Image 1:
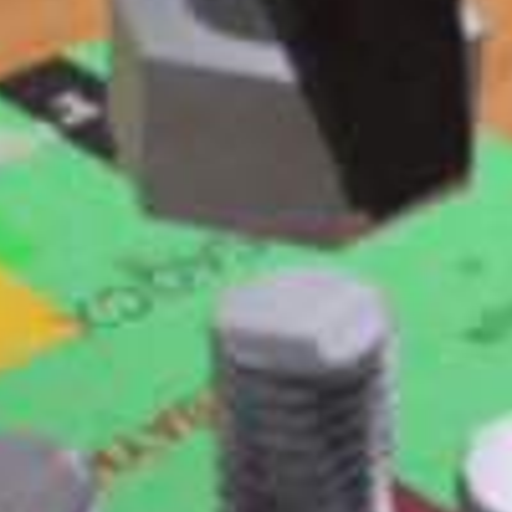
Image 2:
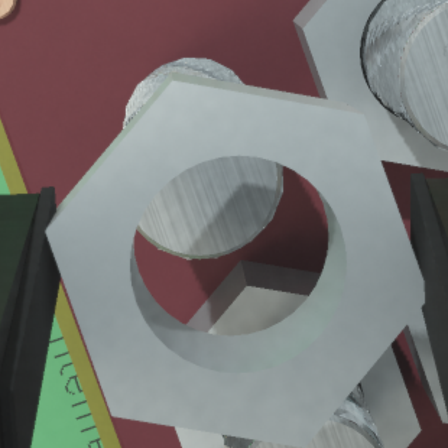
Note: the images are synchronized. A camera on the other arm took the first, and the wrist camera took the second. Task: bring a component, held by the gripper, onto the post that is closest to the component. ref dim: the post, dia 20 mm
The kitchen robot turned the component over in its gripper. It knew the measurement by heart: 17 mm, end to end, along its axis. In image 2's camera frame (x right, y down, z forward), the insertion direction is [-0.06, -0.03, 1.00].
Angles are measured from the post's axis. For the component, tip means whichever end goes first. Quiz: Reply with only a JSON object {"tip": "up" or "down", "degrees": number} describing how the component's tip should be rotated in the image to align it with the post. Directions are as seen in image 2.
{"tip": "up", "degrees": 3}

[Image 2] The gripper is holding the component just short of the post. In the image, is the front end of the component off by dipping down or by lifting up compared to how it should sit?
down

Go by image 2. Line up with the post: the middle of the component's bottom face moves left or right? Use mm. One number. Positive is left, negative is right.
+3

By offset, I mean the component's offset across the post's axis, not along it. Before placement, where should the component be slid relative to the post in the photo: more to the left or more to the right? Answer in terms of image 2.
It should be slid more to the left.

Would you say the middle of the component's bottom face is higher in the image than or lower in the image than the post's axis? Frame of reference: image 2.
Lower

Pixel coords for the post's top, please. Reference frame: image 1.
(301, 313)

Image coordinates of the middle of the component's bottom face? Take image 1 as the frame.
(286, 156)

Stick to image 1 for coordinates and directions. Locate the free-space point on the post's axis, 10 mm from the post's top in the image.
(300, 233)

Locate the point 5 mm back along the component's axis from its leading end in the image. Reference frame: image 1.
(288, 111)

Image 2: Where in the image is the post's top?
(200, 179)

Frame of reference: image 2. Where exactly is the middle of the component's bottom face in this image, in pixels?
(231, 237)

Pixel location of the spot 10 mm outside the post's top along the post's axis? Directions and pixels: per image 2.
(202, 193)

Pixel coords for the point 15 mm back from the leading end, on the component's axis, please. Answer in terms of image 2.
(237, 260)

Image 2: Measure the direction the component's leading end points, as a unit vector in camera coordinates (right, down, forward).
[-0.06, 0.02, 1.00]

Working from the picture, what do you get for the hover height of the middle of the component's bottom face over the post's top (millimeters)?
21 mm

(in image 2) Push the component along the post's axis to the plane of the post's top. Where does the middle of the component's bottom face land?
(223, 201)

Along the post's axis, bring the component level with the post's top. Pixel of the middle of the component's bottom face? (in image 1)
(288, 333)
